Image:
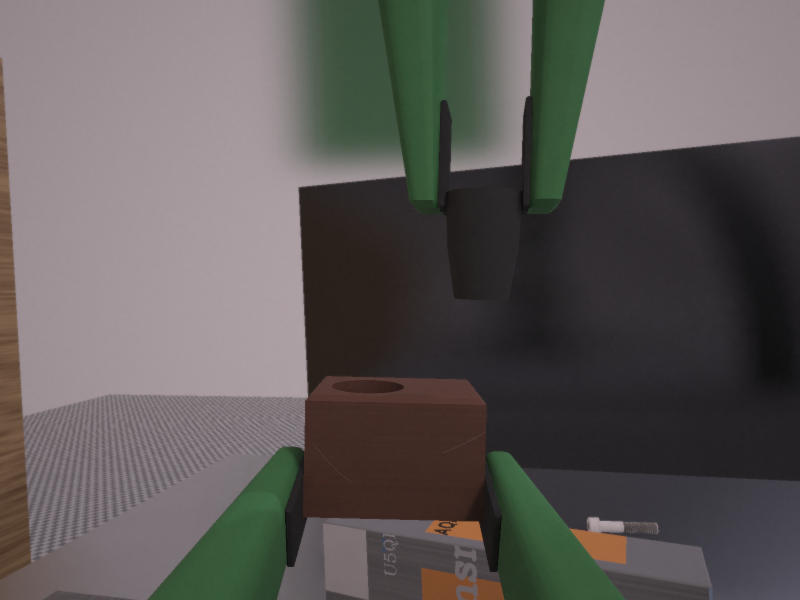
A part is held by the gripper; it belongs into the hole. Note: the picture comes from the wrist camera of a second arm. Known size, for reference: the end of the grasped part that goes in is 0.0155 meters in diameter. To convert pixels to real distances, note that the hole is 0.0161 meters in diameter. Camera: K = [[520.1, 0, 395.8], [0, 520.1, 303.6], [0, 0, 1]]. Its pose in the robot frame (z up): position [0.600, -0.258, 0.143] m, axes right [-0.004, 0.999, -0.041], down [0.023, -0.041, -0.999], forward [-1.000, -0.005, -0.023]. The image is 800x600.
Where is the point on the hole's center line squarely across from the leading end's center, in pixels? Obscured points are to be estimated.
(370, 295)
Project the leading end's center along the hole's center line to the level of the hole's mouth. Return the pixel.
(478, 388)
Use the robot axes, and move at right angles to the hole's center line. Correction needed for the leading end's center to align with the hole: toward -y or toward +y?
-y
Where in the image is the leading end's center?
(481, 298)
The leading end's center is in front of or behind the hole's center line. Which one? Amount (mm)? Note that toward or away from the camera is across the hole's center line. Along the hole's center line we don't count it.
Behind, 1.5 mm
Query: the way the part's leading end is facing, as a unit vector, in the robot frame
[-0.05, -0.06, -1.00]
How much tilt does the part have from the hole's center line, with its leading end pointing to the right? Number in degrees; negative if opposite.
0
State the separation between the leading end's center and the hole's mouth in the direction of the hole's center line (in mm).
20.0 mm
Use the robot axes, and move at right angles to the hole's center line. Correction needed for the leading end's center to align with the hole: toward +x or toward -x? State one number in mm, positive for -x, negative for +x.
-0.2
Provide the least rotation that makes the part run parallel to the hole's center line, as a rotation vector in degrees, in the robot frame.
[0, -3, 0]
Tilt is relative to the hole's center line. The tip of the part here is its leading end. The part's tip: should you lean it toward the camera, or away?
toward
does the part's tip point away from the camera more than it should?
yes
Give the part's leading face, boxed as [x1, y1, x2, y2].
[453, 296, 508, 300]
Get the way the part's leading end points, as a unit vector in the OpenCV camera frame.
[-0.02, 1.00, 0.07]
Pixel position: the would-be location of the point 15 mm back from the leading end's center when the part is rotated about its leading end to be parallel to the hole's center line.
(482, 230)
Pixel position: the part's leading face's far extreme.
(478, 297)
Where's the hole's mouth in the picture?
(368, 386)
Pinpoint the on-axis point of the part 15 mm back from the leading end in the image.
(482, 229)
